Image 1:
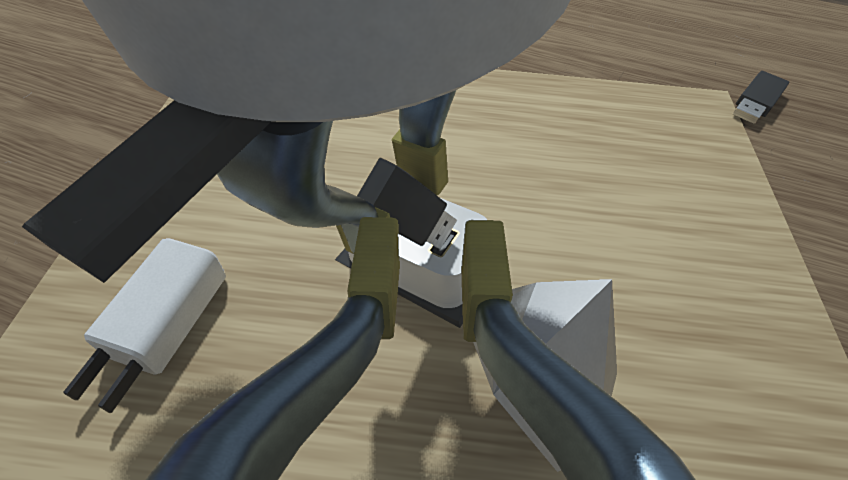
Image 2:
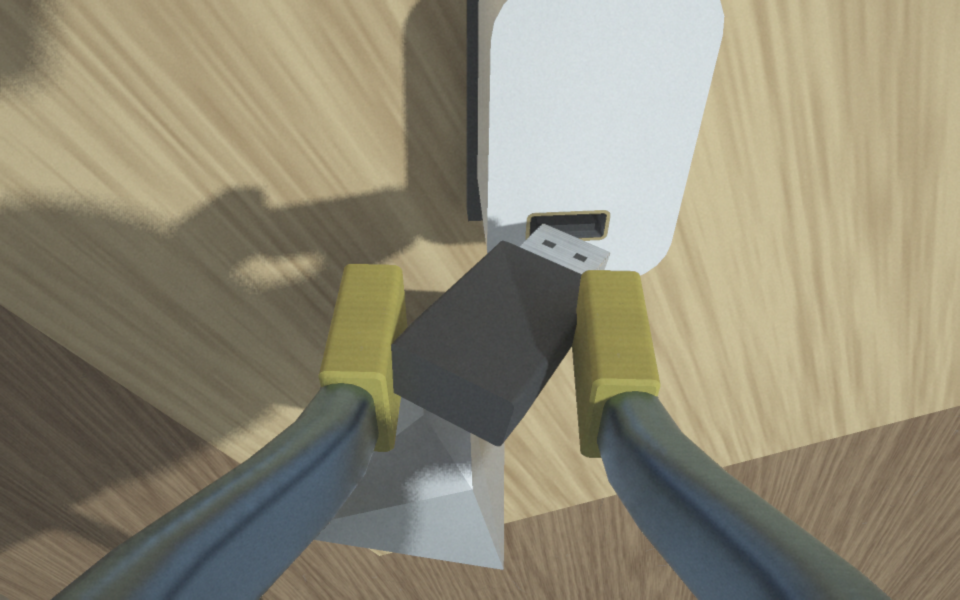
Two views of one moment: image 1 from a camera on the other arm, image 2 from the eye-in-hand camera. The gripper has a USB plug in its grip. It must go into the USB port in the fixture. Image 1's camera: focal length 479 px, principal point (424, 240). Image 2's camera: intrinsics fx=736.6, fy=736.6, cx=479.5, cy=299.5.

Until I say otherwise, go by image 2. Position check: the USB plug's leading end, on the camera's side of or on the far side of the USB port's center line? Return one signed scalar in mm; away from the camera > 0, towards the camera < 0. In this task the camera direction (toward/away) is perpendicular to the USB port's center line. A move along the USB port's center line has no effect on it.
0.3
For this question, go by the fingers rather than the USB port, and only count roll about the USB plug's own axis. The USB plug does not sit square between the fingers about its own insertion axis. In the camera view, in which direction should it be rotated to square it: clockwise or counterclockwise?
Counterclockwise
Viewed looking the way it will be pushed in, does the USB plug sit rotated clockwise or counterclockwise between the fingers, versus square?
clockwise
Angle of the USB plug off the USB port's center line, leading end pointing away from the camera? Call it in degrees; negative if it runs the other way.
23.8
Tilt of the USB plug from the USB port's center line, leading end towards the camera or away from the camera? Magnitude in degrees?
23.8° away
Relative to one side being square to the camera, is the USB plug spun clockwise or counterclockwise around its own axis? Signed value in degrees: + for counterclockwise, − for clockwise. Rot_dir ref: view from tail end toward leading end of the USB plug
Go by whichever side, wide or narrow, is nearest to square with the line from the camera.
19.7
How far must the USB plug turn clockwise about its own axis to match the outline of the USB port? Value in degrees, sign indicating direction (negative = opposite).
-10.1
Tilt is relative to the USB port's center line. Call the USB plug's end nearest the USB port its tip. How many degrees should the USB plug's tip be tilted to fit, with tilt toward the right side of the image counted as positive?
-24.4°
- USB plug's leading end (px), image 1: (444, 232)
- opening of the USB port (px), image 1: (443, 241)
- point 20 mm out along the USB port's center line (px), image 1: (443, 203)
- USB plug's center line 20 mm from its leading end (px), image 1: (416, 213)
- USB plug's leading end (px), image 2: (572, 248)
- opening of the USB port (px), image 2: (567, 226)
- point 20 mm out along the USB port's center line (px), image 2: (589, 312)
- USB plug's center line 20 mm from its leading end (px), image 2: (525, 303)
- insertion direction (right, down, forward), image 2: [-0.08, -0.70, 0.71]
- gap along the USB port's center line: 5.3 mm
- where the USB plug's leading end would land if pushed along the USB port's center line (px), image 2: (567, 228)
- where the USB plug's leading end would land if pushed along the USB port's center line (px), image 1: (444, 241)
